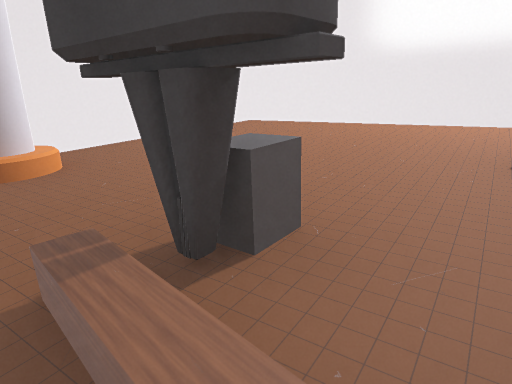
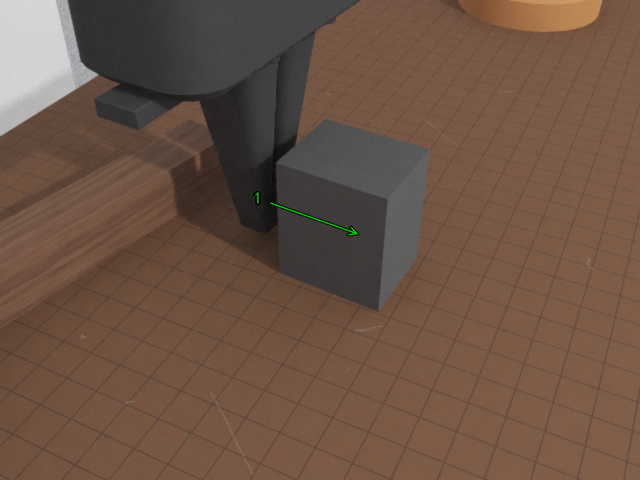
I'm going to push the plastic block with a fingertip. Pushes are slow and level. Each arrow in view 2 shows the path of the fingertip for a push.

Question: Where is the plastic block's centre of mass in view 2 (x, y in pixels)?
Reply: [351, 214]
